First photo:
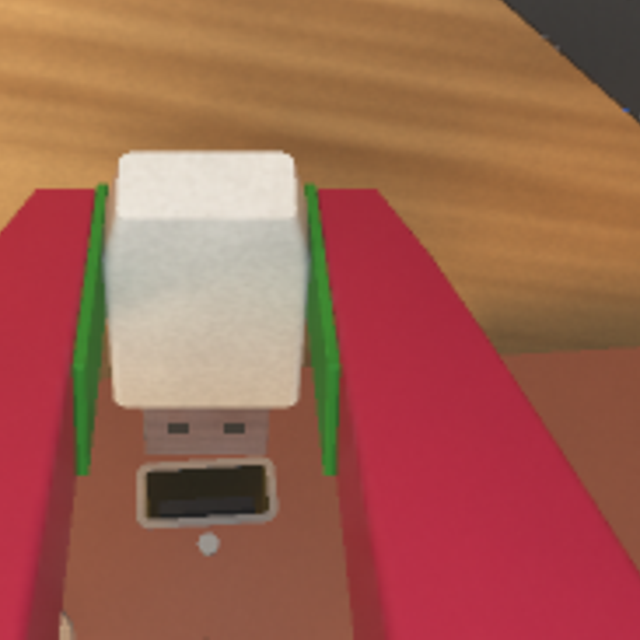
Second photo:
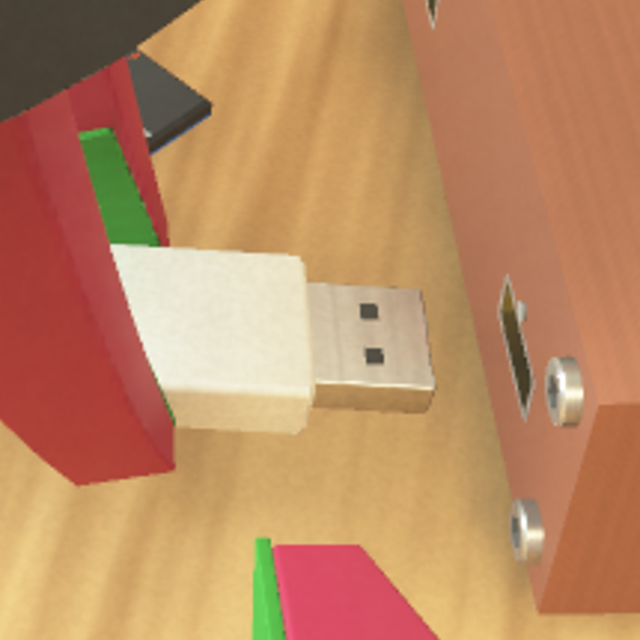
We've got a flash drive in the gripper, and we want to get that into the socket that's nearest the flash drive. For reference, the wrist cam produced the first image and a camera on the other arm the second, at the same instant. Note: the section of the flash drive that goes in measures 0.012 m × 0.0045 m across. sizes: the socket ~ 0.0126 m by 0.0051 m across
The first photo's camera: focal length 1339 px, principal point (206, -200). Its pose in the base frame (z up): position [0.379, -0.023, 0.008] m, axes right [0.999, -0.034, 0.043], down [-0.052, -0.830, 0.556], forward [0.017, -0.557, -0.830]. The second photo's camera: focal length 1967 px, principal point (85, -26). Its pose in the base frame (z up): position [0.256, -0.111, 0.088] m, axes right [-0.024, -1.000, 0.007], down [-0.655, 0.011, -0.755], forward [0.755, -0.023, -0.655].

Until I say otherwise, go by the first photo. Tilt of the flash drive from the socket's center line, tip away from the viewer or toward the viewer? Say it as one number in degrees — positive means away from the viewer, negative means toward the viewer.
+5
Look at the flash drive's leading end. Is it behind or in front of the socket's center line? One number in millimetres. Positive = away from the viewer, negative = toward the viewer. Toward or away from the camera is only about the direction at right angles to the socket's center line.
+1.0
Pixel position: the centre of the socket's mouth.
(206, 492)
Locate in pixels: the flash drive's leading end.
(206, 433)
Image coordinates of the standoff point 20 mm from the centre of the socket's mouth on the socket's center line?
(199, 376)
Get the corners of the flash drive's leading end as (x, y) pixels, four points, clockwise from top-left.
(146, 411), (266, 411), (267, 456), (144, 456)
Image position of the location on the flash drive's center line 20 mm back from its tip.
(206, 324)
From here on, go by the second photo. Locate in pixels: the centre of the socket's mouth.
(516, 346)
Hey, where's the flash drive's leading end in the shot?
(424, 351)
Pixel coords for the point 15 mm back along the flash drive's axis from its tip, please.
(273, 341)
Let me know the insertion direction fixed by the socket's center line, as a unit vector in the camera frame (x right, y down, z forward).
[1.00, -0.01, 0.02]
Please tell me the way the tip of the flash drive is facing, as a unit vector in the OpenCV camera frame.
[1.00, 0.07, 0.05]
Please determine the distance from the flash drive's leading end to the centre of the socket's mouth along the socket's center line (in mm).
8.9
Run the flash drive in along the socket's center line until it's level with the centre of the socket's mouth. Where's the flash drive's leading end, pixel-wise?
(513, 349)
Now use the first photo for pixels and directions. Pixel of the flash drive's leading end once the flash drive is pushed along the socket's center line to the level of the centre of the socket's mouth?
(209, 482)
